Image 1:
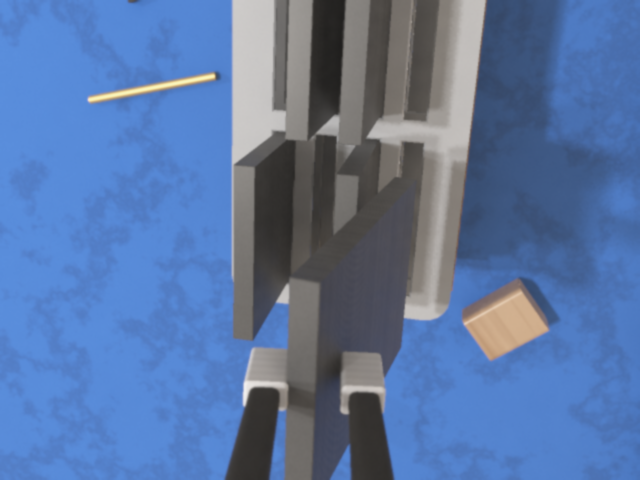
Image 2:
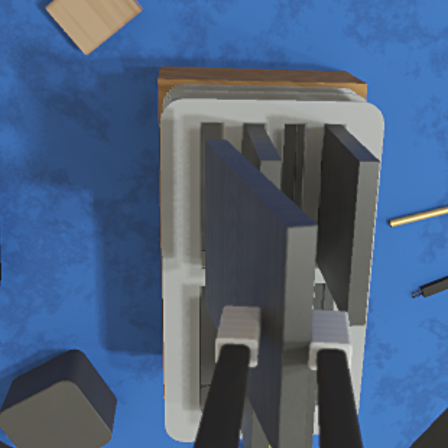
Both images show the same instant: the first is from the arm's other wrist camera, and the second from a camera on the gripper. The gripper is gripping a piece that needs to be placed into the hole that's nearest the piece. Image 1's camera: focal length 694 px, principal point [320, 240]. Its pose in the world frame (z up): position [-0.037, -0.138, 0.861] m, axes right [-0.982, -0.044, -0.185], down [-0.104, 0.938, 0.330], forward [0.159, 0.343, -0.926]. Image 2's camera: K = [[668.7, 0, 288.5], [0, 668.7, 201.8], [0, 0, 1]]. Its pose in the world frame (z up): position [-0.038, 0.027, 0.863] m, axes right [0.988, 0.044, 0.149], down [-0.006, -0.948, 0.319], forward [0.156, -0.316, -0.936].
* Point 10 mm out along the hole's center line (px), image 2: [213, 207]
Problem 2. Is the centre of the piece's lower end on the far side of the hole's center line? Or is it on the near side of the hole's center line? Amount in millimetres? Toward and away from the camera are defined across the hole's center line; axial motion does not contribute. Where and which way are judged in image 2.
Near side, 3.1 mm
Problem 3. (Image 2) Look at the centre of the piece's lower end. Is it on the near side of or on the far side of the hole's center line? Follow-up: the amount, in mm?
Near side, 3.1 mm
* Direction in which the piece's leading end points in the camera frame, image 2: [-0.32, -0.30, 0.90]
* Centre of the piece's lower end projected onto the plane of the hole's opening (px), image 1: [406, 230]
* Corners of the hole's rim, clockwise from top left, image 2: [201, 123], [223, 123], [221, 269], [201, 269]
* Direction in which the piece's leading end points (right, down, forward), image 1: [0.35, -0.32, 0.88]
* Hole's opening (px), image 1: [405, 222]
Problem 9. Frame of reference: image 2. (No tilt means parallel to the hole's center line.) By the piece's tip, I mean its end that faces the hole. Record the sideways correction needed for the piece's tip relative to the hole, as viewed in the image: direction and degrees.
Right, 10°
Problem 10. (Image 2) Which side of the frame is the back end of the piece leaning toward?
Right
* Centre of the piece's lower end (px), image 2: [214, 224]
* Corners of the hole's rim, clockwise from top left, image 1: [401, 141], [424, 143], [409, 297], [388, 294]
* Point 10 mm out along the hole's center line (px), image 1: [403, 230]
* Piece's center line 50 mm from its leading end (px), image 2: [254, 284]
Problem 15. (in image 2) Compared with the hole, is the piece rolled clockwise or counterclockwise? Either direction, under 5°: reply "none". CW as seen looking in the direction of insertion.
none
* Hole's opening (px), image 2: [212, 199]
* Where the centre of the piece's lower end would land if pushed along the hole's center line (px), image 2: [210, 191]
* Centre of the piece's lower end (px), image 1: [398, 265]
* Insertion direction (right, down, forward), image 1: [0.18, -0.33, 0.93]
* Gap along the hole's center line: 36.7 mm
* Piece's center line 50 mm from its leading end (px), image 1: [351, 332]
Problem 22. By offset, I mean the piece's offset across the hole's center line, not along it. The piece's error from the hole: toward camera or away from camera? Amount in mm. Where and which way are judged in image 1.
Away from camera, 2.9 mm.
